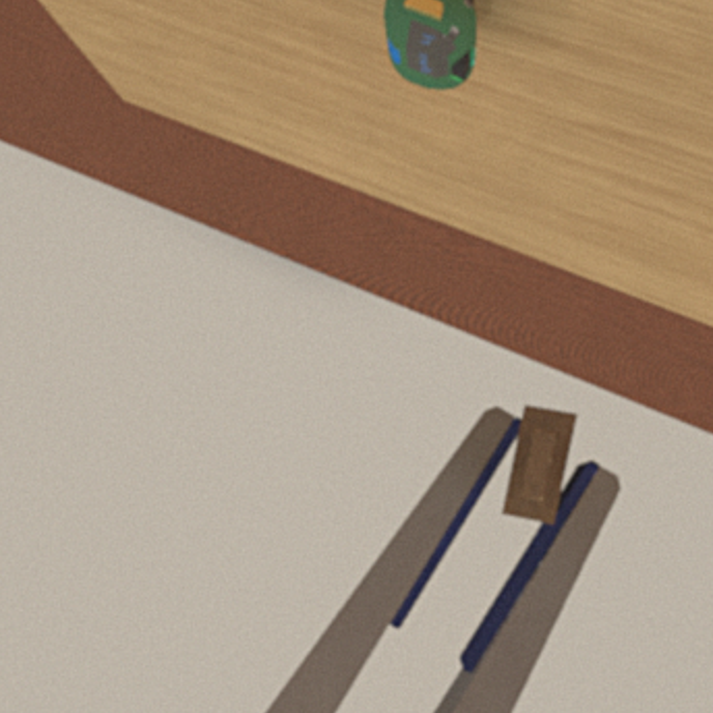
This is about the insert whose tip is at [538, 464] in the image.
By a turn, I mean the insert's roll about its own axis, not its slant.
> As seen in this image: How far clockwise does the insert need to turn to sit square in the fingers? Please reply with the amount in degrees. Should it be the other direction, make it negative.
19.9

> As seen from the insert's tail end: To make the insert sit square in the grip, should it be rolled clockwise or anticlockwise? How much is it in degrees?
19.9 degrees anticlockwise

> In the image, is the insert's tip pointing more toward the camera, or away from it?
Toward

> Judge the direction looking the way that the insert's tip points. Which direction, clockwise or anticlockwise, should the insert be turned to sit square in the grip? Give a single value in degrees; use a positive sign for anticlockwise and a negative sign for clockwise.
19.9

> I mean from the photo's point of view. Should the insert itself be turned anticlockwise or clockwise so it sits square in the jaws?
Clockwise
